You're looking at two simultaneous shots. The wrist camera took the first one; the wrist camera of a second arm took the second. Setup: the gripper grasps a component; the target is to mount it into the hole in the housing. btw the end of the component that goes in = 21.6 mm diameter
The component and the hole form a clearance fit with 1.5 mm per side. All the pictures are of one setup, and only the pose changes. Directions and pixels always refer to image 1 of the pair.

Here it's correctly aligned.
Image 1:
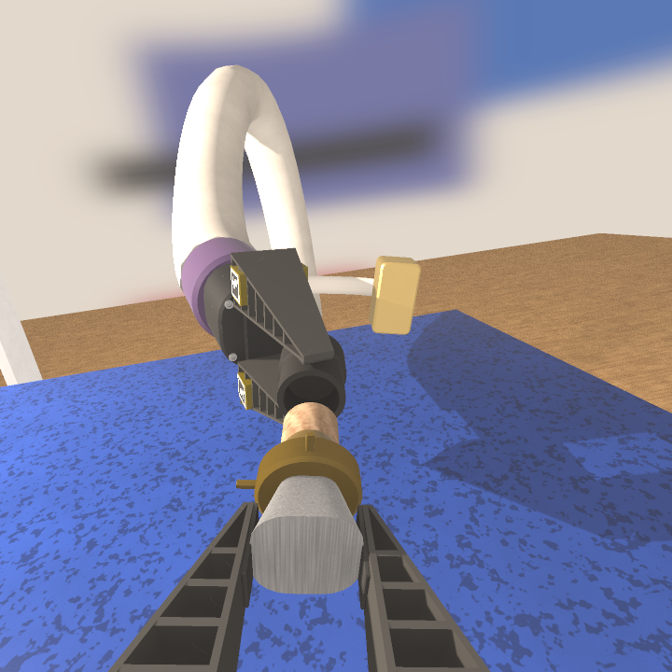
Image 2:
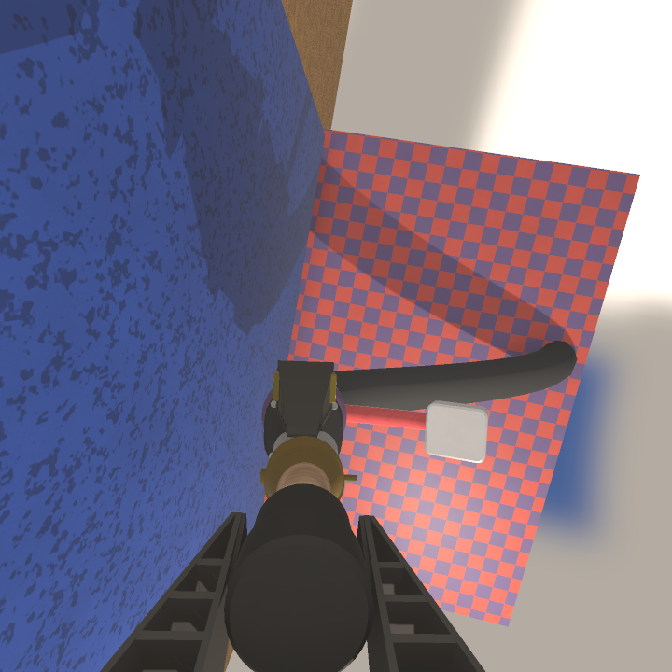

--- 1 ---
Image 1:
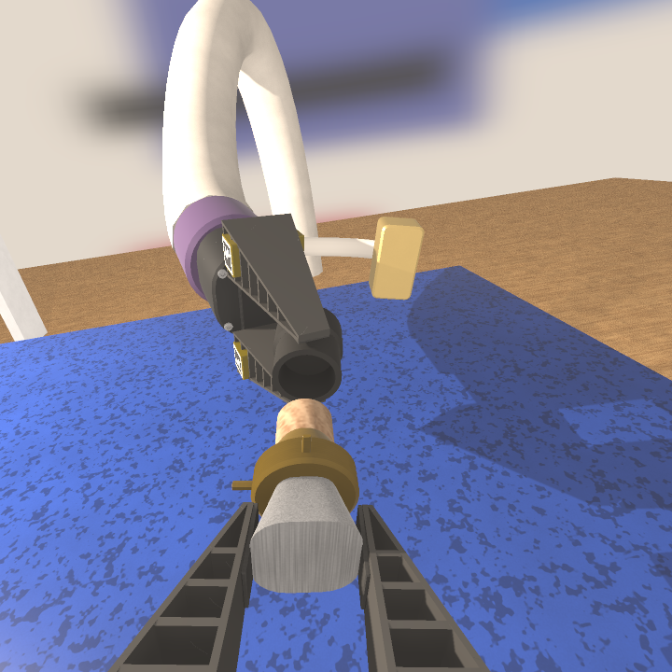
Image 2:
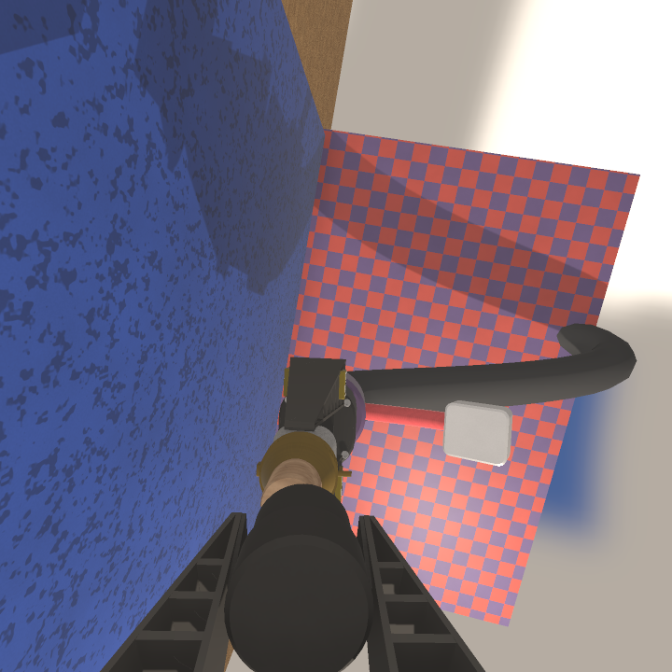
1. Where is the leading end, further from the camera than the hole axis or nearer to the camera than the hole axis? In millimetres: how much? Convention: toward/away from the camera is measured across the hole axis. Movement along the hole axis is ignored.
4.9 mm further
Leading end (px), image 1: (304, 419)
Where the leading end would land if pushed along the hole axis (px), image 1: (306, 386)
